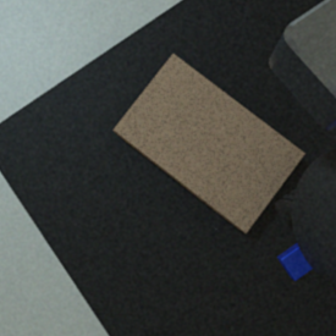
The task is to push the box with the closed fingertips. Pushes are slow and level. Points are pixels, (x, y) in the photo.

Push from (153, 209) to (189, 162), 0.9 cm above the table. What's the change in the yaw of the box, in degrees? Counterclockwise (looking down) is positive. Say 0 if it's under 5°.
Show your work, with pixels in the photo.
In the photo, it goes mostly up.
The center of mass is at (206, 142).
The push's line passes through the center of mass.
Pushing up, through the center of mass, slides it with almost no turn.
Answer: 0
